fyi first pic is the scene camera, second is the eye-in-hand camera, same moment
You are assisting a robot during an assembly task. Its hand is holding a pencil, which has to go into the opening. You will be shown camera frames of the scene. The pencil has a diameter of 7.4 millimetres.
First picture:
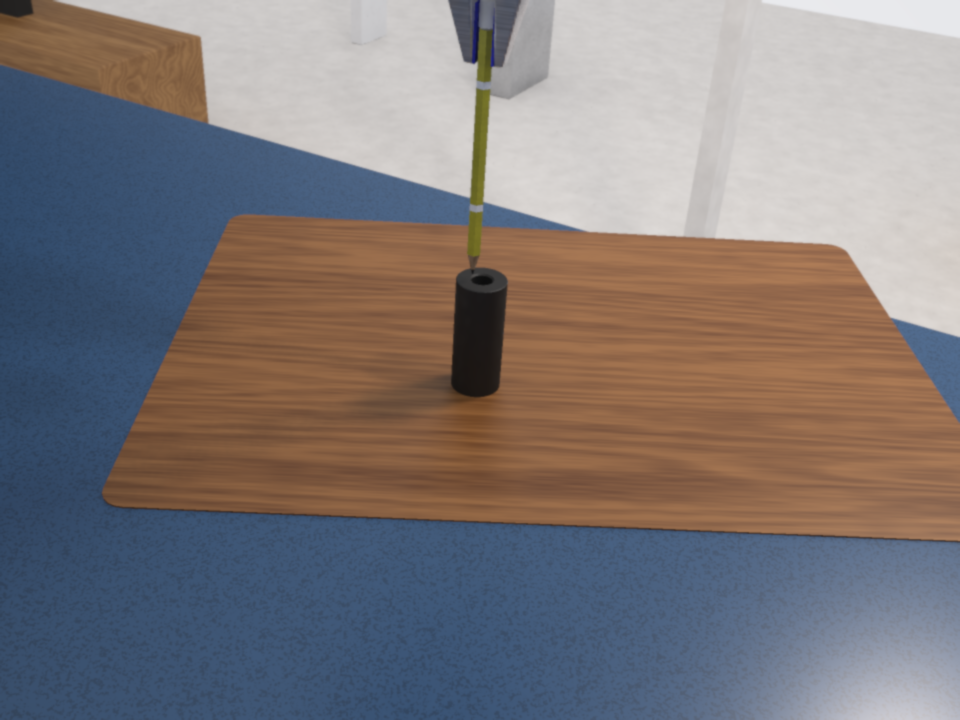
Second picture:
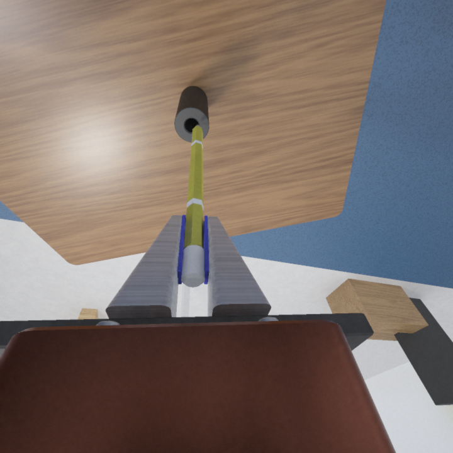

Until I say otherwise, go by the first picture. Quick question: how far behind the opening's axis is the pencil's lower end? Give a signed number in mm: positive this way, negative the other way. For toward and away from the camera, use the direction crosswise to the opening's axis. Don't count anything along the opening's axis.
-1.2
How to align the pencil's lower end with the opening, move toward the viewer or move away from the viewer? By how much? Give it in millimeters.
1.2 mm away
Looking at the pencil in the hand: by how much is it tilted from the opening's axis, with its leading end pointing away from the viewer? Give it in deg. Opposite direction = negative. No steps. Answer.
0
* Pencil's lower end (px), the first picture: [472, 273]
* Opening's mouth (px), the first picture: [482, 279]
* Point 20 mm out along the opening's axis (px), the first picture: [484, 243]
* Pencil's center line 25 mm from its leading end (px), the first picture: [475, 228]
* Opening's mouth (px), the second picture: [191, 125]
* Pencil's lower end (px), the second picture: [197, 124]
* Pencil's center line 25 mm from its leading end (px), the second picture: [197, 138]
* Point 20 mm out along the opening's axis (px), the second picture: [191, 136]
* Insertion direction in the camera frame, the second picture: [-0.08, -0.68, 0.73]
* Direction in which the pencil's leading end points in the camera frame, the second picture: [-0.08, -0.68, 0.73]
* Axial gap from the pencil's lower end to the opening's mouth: 3.4 mm
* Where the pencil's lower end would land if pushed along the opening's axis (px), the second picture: [197, 123]
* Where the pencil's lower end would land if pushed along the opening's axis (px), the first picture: [472, 279]
